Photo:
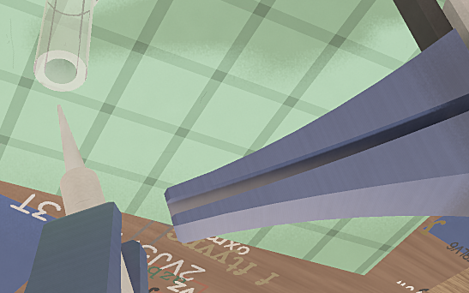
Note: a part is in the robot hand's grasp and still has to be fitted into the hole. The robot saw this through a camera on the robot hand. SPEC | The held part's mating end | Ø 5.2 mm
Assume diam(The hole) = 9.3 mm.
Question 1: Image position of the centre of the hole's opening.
(60, 71)
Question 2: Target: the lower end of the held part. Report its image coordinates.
(58, 106)
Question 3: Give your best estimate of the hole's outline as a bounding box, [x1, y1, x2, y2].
[43, 58, 76, 83]
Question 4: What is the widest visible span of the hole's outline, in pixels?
33
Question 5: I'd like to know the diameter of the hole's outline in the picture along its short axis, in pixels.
25
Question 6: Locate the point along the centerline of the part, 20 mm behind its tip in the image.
(68, 143)
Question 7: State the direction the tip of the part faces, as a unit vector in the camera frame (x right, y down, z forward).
[-0.30, -0.51, 0.81]
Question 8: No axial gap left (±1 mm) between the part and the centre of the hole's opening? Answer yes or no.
no
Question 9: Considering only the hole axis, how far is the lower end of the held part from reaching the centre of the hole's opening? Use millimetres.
14.5 mm
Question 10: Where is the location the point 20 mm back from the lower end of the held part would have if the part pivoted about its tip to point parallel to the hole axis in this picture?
(51, 158)
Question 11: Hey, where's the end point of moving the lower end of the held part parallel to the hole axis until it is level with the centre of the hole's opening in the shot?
(63, 72)
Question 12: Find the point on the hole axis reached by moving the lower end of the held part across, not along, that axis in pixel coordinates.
(55, 105)
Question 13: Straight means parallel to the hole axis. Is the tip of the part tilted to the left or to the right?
The tip is tilted to the left.
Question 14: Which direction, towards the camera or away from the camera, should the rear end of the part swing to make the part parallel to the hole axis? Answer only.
away
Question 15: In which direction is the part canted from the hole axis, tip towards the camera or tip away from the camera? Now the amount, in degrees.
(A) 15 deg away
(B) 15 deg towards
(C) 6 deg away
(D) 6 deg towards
A
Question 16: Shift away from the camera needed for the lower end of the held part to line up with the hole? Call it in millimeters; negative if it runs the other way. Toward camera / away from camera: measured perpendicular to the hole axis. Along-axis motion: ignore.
-0.3
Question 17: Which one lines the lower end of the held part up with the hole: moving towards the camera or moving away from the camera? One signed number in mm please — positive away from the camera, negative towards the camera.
-0.3
